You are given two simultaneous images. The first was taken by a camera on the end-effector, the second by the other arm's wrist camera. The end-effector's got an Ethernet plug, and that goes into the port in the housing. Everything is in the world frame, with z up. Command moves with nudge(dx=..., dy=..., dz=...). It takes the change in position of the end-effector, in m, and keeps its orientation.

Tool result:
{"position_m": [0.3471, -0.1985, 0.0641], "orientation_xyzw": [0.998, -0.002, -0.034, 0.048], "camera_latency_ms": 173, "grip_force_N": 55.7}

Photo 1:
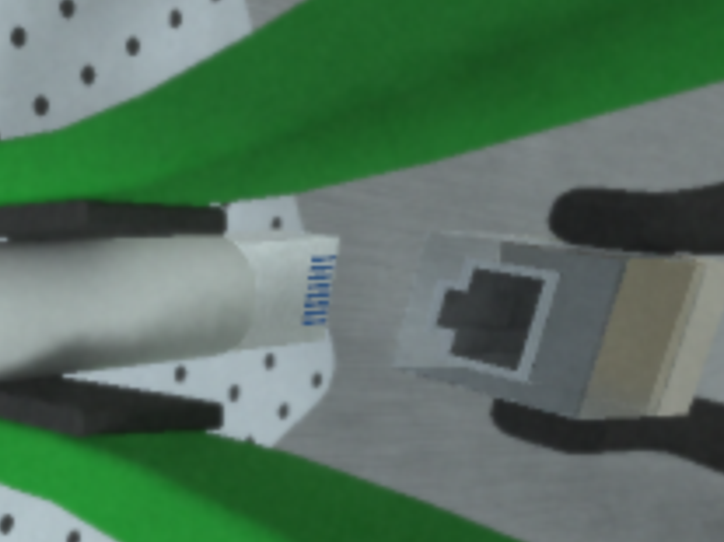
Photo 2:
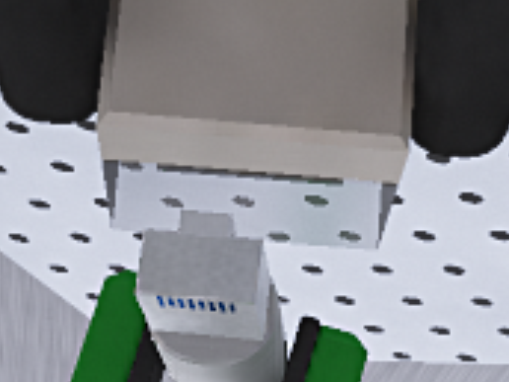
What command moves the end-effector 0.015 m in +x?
nudge(dx=0.0150, dy=0.0000, dz=0.0000)
